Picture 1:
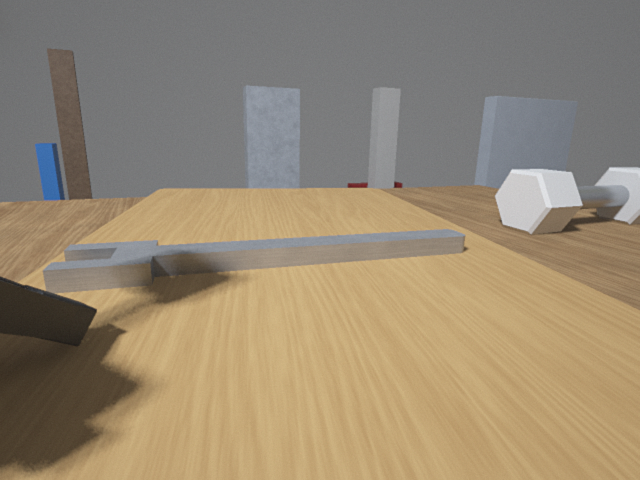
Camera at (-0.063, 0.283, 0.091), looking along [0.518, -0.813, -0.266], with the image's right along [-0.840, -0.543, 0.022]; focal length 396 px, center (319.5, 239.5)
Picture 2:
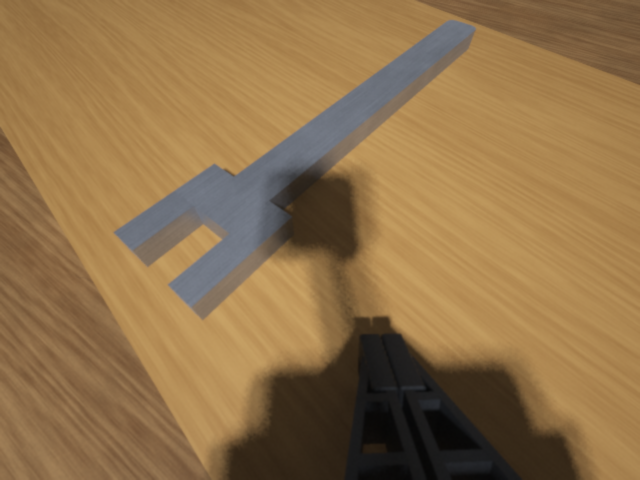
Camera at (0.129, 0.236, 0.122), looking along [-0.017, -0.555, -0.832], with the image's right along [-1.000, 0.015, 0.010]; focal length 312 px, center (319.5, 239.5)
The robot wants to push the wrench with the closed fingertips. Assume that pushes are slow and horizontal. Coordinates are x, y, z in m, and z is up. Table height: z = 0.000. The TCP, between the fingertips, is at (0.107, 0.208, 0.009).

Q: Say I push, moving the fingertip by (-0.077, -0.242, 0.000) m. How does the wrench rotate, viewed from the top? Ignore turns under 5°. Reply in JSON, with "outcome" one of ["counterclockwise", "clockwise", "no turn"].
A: {"outcome": "counterclockwise"}

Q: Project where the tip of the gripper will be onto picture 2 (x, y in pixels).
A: (440, 34)

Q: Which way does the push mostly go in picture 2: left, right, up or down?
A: up

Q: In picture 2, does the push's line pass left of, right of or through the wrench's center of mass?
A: Right of it

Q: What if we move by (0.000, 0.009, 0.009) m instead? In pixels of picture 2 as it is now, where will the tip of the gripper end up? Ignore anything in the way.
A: (387, 376)

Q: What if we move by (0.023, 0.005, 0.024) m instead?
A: (312, 349)

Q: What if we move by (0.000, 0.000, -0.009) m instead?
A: (375, 358)

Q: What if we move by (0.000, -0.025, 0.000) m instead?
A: (371, 288)
